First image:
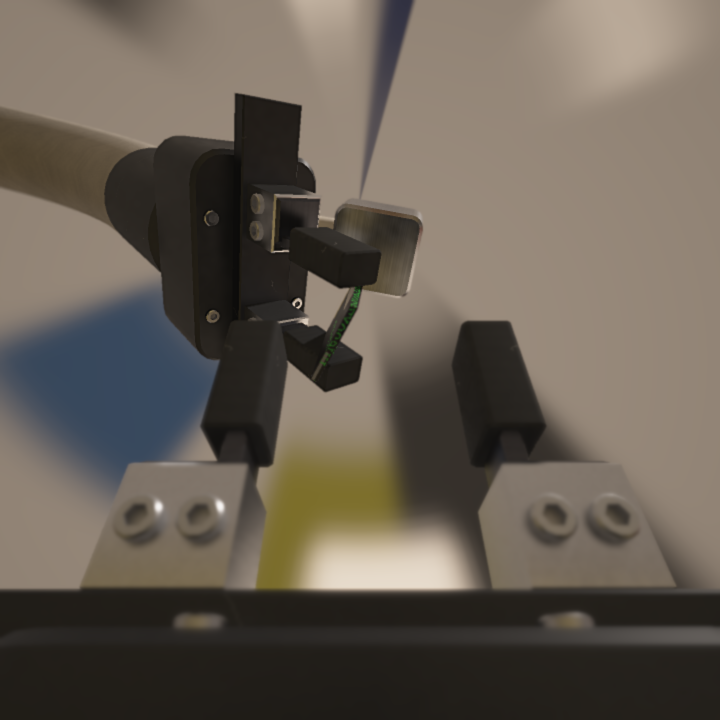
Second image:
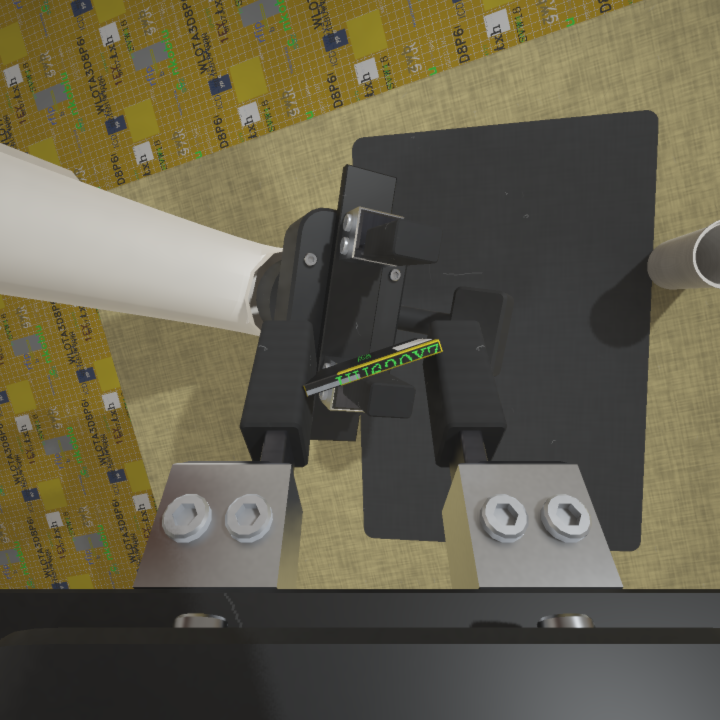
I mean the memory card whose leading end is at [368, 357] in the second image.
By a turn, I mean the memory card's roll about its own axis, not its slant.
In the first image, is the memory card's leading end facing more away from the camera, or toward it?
Toward
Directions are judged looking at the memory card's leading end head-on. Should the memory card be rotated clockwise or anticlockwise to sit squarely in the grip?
Anticlockwise
